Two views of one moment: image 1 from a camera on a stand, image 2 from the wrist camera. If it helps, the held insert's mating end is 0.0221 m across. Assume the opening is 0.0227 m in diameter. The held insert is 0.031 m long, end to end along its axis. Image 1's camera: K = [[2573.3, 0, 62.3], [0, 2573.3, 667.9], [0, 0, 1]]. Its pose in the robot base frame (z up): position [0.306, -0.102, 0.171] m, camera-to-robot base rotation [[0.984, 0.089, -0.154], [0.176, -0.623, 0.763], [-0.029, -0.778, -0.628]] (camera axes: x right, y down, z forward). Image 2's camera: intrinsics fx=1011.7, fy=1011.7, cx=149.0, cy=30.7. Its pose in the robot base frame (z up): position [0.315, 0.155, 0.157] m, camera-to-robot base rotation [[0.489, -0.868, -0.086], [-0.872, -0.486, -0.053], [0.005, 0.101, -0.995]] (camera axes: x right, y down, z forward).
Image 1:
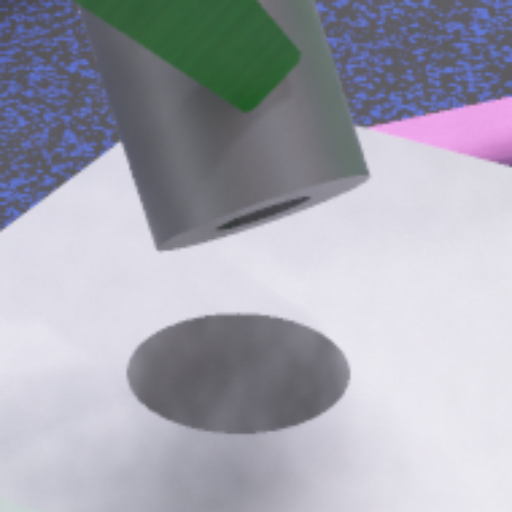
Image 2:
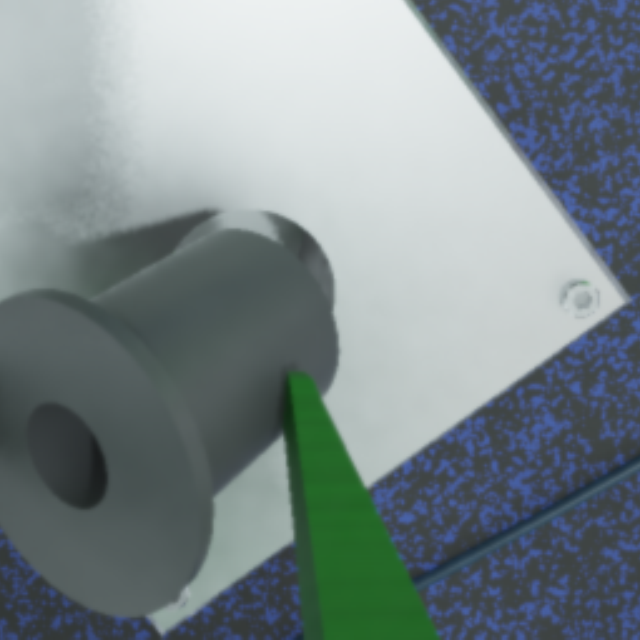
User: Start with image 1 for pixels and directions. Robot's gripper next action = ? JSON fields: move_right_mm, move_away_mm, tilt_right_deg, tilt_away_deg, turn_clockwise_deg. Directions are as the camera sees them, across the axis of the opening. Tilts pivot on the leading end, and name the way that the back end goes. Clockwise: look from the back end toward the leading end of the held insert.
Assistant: {"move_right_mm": -2.1, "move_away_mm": -2.4, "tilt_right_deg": 19, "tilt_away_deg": -35, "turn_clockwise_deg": 0}
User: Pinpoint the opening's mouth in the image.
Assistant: [238, 371]
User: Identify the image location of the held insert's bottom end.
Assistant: [262, 213]
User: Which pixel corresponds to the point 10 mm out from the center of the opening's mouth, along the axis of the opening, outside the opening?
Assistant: [239, 285]
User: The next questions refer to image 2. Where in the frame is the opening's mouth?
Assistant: [248, 294]
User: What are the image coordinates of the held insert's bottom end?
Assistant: [252, 322]
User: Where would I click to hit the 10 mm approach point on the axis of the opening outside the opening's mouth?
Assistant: [257, 323]
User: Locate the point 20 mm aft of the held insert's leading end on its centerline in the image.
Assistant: [141, 401]
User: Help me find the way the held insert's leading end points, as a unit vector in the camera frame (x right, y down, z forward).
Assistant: [0.62, -0.17, 0.77]
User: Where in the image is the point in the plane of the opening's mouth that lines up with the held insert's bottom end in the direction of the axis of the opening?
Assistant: [238, 272]
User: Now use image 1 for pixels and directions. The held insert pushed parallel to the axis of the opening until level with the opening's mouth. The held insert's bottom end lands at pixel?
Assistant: [259, 359]
